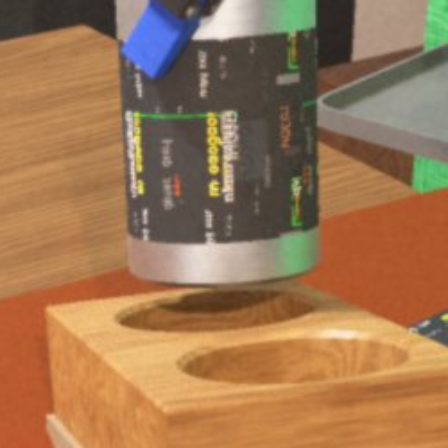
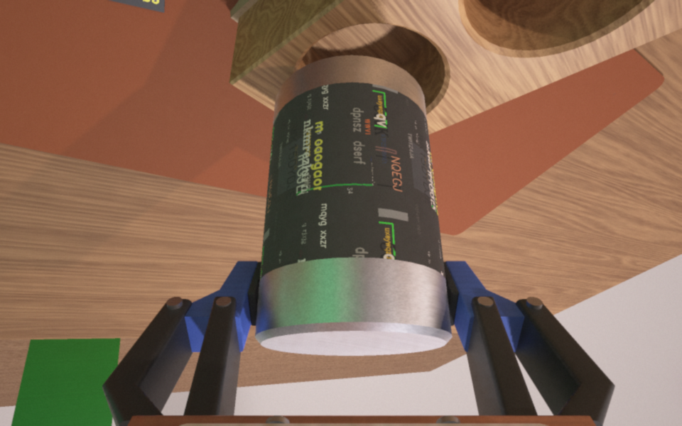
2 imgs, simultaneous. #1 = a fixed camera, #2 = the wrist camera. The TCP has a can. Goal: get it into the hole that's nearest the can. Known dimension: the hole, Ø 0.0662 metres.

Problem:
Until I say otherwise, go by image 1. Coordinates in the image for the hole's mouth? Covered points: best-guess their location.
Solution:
[216, 310]
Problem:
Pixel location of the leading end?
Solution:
[224, 269]
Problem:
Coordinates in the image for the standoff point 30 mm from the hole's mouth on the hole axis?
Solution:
[210, 222]
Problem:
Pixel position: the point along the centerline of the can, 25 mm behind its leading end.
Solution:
[221, 197]
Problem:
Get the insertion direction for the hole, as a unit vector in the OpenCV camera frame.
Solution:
[0.09, 0.96, 0.26]
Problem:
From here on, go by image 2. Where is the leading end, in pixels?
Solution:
[349, 109]
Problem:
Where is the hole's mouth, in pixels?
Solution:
[370, 87]
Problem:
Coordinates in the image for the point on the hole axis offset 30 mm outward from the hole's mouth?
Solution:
[371, 144]
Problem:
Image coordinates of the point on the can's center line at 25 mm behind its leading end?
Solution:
[350, 157]
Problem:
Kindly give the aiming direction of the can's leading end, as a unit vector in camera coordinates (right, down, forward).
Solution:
[0.00, -0.91, 0.42]
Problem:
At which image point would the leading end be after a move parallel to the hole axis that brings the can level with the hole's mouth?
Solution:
[349, 87]
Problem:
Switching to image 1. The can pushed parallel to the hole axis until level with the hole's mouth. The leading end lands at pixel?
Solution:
[226, 304]
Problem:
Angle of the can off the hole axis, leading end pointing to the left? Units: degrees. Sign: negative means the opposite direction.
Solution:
1
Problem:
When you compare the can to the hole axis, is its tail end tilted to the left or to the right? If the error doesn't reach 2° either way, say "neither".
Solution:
neither
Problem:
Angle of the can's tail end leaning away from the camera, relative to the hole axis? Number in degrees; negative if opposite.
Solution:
-1
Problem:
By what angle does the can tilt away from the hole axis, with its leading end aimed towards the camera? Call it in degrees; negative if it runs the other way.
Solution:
-1
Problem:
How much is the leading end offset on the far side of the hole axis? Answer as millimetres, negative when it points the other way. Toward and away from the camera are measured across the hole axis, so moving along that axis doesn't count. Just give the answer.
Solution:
8.5
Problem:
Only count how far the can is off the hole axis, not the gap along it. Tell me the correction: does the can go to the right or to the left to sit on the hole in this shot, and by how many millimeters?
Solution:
To the left, 3.7 millimeters
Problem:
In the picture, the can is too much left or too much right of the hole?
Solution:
Too much right
